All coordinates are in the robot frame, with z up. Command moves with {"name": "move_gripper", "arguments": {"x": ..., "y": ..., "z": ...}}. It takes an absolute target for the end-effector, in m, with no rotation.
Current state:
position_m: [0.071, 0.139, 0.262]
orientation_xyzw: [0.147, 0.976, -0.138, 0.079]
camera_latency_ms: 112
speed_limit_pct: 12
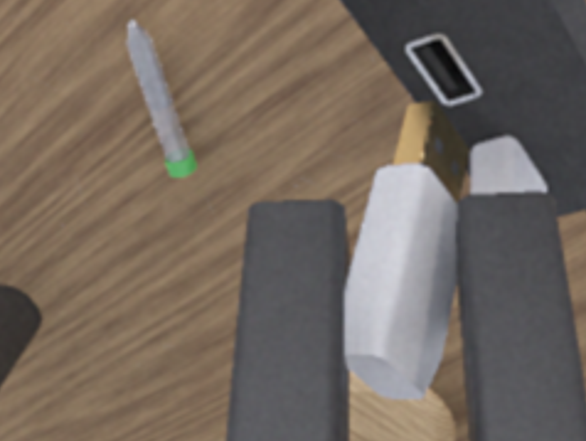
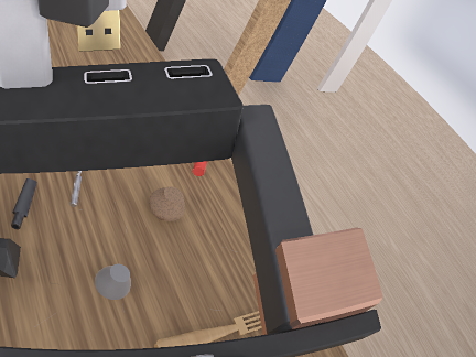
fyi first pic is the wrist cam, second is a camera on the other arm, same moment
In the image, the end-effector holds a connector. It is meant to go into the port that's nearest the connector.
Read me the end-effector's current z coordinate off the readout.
0.262
